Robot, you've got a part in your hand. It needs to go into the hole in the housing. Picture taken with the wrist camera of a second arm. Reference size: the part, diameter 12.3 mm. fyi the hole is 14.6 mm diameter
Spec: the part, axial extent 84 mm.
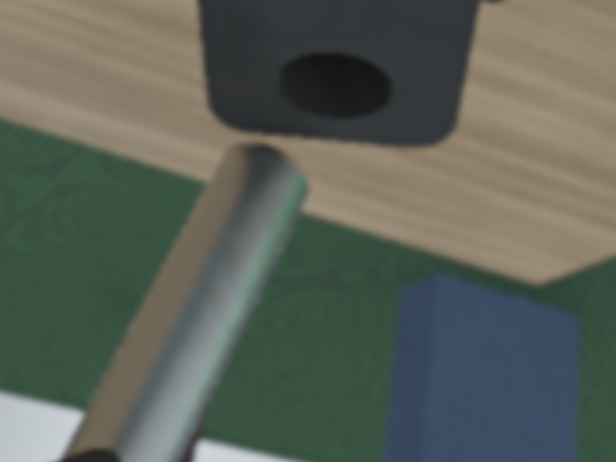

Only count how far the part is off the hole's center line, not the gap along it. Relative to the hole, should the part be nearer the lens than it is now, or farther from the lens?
Nearer
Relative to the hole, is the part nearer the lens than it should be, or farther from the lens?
Farther
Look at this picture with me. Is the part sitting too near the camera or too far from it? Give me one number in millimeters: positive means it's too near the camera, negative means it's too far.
-17 mm
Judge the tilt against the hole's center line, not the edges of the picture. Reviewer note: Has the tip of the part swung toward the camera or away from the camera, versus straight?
The tip has swung 3° toward the camera.
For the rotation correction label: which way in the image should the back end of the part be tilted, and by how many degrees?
Right, 18°
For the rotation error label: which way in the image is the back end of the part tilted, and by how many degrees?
Left, 18°
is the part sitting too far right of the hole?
no
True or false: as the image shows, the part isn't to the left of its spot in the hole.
False
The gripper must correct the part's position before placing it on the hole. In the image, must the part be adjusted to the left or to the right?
To the right
